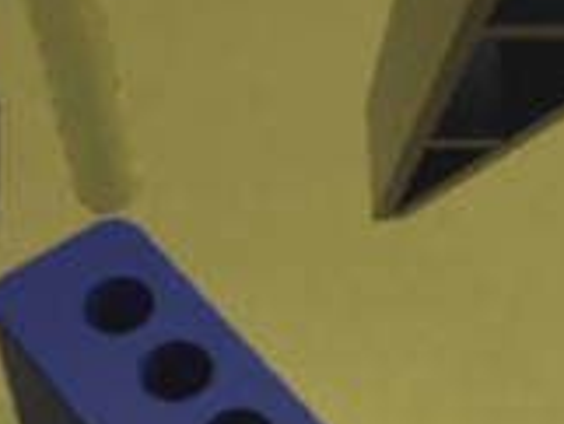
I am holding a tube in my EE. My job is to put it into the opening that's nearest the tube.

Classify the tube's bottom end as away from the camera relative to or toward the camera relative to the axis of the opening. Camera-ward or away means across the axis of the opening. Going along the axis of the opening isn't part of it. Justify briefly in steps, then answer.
Tip at (109, 191), opening at (118, 305)
Gap along the axis ≈ 28.2 mm
Pushed straight in, it lands at (130, 314)
Its miss has a component of 11.3 px toward the camera
Scale that way ≈ 5.2 px/mm
Offset = 11.3 / 5.2 = 2.2 mm
=> Toward
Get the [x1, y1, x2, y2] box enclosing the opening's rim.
[81, 276, 154, 334]
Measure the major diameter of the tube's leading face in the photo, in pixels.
60
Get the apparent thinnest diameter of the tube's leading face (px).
44
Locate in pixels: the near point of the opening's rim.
(123, 333)
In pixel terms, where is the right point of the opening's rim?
(154, 298)
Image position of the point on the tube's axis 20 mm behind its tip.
(85, 90)
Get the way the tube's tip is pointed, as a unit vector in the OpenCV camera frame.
[0.04, 0.66, 0.75]
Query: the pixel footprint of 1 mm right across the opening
6.6
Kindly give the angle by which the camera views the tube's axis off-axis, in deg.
42
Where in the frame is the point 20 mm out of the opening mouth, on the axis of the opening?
(102, 220)
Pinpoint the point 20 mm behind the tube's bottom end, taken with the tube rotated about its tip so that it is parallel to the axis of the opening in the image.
(91, 89)
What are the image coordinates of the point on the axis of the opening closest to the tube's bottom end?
(96, 182)
